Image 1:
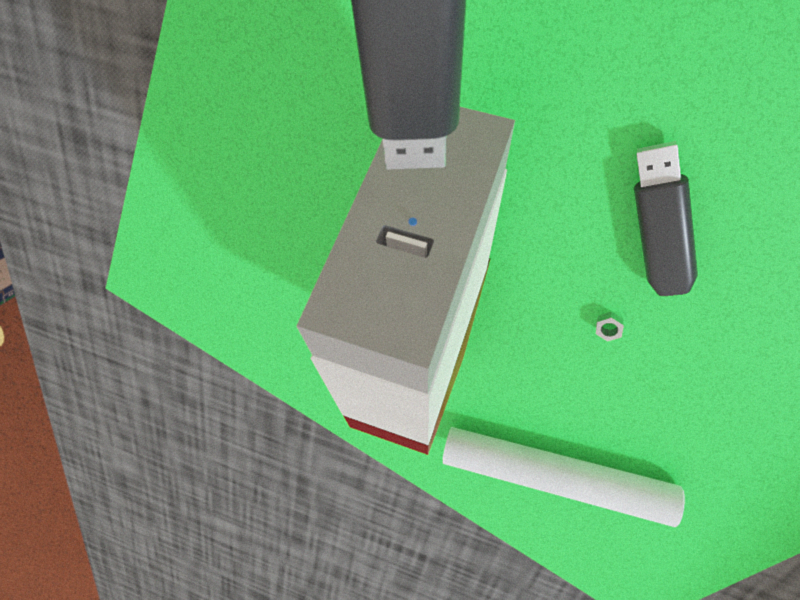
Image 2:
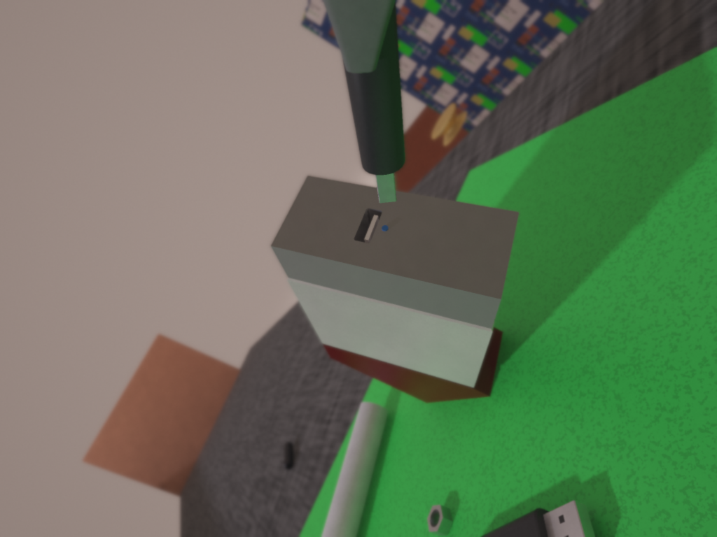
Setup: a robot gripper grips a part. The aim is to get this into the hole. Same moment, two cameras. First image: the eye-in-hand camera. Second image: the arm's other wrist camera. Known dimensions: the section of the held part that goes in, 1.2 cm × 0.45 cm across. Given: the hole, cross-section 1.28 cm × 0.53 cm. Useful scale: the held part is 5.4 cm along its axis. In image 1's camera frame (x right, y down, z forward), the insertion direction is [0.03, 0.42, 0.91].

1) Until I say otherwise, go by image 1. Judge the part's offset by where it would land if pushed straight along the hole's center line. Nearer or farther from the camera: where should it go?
nearer
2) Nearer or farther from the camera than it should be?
farther
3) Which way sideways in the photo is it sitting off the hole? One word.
right
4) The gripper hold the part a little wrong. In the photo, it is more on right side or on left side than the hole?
Right side
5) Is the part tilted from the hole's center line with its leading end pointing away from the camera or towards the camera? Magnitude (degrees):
0°
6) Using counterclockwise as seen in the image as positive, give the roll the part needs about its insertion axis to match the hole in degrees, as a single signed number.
-20
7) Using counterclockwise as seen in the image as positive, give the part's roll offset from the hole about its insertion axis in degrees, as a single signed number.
20
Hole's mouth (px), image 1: (404, 241)
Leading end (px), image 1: (415, 160)
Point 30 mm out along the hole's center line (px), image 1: (399, 158)
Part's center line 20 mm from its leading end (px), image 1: (412, 86)
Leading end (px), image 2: (386, 185)
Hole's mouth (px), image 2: (368, 225)
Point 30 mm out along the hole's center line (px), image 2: (354, 153)
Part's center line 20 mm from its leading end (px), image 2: (379, 124)
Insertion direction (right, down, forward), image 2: [0.13, 0.51, 0.85]
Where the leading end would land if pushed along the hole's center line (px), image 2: (392, 230)
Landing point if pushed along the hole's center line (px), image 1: (416, 214)
